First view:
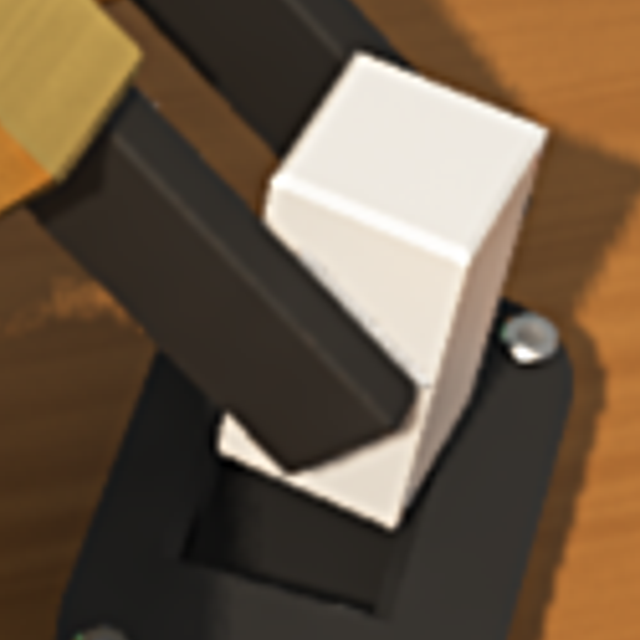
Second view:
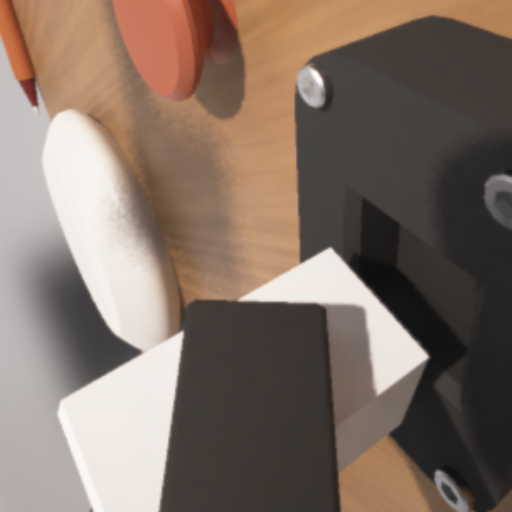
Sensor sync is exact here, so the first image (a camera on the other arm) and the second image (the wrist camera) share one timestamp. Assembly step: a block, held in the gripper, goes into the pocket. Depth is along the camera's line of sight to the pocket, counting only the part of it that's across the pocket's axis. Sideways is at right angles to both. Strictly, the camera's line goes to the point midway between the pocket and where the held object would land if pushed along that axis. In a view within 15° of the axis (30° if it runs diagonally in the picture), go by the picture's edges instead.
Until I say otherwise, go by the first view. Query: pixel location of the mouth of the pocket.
(303, 499)
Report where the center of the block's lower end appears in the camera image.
(343, 429)
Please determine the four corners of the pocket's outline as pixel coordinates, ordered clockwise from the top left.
(232, 399), (423, 451), (376, 603), (179, 548)
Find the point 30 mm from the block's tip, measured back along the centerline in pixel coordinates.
(397, 210)
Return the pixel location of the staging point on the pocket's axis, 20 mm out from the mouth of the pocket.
(330, 363)
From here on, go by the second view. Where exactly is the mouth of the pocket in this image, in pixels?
(400, 293)
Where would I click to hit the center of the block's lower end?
(369, 332)
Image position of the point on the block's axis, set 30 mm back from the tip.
(164, 472)
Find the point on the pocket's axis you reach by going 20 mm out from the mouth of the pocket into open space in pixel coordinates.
(272, 380)
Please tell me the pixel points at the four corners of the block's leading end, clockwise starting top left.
(337, 252), (427, 351), (402, 412), (326, 318)
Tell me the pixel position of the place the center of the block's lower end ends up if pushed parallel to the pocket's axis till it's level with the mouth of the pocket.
(388, 320)
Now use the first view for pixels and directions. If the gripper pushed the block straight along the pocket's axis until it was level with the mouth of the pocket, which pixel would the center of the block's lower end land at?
(339, 450)
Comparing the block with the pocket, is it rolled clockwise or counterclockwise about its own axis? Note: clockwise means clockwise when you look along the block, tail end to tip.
clockwise
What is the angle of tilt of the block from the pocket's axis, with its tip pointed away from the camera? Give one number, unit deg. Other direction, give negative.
-0.8
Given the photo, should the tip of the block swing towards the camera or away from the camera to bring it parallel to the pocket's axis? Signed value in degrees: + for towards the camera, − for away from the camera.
-0.8
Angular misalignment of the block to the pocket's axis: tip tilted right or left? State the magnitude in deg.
left, 1.1°
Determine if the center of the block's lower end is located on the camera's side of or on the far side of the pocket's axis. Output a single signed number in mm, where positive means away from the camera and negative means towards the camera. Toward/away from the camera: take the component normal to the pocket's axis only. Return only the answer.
6.6
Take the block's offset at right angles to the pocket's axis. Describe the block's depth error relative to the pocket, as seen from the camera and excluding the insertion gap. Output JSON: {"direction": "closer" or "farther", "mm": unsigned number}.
{"direction": "farther", "mm": 6.6}
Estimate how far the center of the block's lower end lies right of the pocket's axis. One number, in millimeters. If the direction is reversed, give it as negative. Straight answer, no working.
2.4
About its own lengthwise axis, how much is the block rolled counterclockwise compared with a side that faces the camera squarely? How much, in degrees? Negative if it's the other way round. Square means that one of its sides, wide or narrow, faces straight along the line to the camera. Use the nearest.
-13.4
